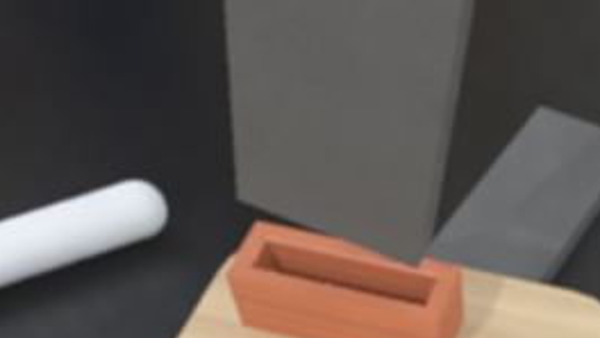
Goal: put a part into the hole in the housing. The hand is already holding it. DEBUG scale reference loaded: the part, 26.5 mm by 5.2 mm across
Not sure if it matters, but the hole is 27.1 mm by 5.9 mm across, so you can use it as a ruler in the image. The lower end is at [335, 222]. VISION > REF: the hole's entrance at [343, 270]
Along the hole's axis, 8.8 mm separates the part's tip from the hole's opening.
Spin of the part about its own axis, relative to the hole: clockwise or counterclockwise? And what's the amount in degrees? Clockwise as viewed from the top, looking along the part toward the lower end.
clockwise, 1.3 degrees
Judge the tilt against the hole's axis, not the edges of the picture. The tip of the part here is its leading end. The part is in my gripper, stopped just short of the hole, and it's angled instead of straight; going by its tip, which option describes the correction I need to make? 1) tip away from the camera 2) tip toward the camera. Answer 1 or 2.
2
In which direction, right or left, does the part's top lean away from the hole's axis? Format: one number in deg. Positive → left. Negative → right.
-10.0
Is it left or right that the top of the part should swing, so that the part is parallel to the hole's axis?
left
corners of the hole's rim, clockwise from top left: [266, 237], [437, 275], [424, 304], [250, 265]
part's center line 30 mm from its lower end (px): [345, 28]
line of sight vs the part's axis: 43.8 degrees
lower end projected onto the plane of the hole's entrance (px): [343, 269]
